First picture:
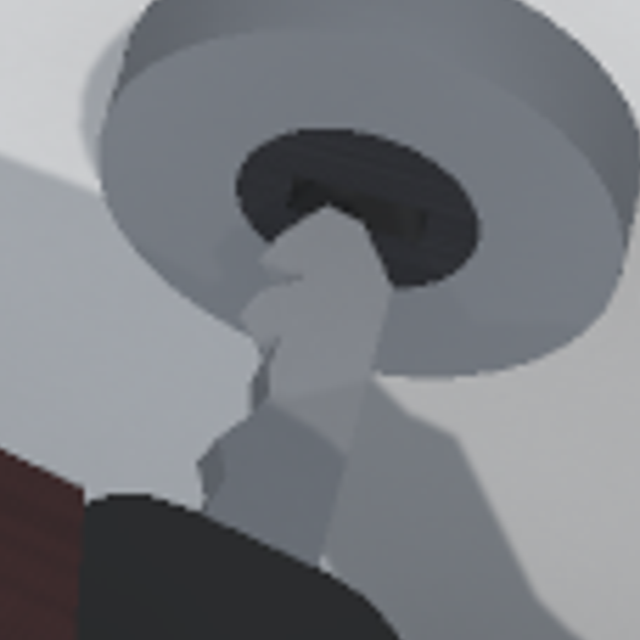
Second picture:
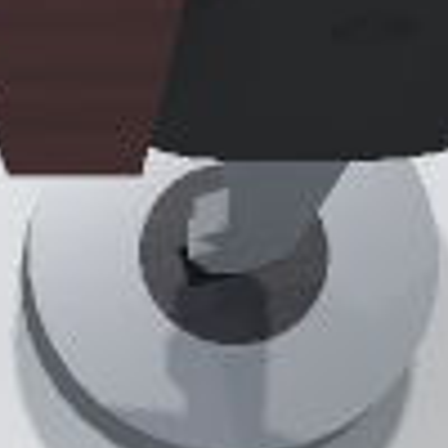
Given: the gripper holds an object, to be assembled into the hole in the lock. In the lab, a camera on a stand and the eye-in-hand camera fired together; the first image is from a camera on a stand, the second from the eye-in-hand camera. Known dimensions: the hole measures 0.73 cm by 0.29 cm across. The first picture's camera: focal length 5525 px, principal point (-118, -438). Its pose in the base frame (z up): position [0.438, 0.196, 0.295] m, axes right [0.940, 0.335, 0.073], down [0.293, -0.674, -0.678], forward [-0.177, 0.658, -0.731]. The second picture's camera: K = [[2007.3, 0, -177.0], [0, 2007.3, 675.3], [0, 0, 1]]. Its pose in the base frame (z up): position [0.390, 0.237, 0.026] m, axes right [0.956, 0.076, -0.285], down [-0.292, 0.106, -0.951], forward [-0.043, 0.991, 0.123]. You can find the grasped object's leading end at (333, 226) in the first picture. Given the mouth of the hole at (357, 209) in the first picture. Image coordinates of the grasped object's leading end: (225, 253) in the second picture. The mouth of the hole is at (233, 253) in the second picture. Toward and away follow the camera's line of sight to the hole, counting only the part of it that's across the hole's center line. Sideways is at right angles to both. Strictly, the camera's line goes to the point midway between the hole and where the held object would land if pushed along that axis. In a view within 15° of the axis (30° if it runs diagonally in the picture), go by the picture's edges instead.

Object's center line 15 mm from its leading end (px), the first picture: (270, 456)
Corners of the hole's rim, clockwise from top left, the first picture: (293, 174), (429, 211), (420, 244), (286, 208)
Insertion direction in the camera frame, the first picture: [0.27, -0.69, 0.67]
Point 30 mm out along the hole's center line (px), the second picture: (341, 66)
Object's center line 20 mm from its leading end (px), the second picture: (290, 138)
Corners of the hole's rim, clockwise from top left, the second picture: (176, 248), (277, 219), (291, 258), (190, 288)
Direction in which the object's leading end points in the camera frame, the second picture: [0.01, 0.13, 0.99]
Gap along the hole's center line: 1 mm
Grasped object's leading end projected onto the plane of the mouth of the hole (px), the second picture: (221, 260)
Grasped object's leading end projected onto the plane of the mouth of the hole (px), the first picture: (339, 206)

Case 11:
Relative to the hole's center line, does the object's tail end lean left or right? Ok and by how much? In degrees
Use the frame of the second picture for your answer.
0.0 deg

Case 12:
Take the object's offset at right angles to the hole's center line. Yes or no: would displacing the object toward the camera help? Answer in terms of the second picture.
No

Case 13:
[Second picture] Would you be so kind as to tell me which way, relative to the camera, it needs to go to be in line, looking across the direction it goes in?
Away from the camera

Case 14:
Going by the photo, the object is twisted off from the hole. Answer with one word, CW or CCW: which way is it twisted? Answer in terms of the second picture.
CW

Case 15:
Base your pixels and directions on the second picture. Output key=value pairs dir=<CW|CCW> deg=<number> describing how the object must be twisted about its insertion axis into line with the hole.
dir=CCW deg=16.9
